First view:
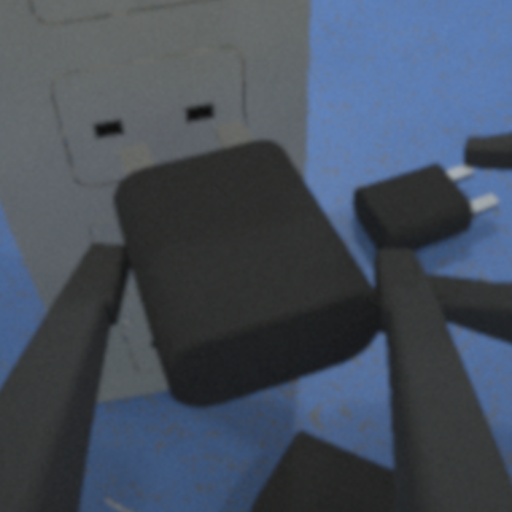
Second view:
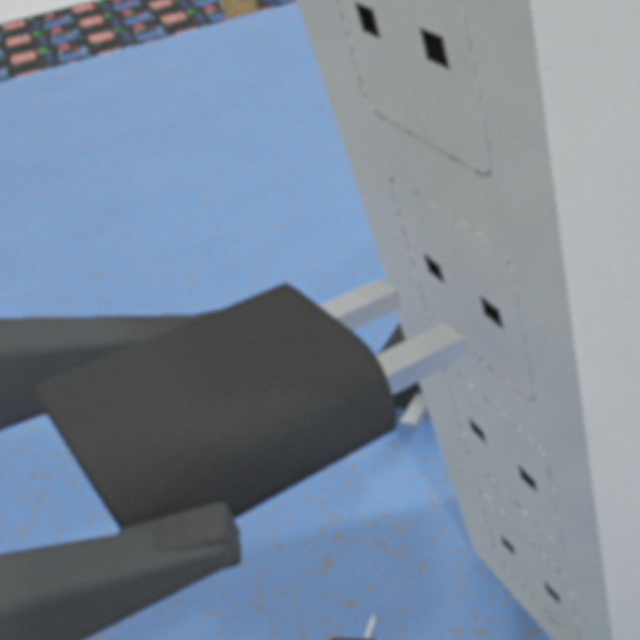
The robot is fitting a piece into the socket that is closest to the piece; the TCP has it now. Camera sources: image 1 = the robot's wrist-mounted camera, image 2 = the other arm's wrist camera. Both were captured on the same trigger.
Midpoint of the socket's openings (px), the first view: [154, 120]
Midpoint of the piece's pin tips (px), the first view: [181, 140]
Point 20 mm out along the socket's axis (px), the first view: [167, 179]
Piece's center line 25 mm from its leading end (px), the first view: [213, 212]
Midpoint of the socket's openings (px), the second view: [461, 289]
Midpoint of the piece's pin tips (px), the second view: [423, 314]
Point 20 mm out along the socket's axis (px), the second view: [373, 333]
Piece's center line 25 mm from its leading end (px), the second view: [302, 372]
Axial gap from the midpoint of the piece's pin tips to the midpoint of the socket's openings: 0.011 m
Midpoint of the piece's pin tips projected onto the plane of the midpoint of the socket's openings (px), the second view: [472, 289]
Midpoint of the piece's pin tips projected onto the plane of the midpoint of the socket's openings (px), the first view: [173, 109]
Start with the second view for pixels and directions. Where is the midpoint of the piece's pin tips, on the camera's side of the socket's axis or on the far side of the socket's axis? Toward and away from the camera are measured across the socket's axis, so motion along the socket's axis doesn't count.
Camera's side
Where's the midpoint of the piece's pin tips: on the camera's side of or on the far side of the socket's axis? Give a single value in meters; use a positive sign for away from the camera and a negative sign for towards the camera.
-0.005
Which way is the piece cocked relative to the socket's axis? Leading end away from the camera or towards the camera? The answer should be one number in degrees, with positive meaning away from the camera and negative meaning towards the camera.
7
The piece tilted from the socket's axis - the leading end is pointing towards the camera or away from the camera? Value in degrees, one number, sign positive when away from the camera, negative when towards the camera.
7
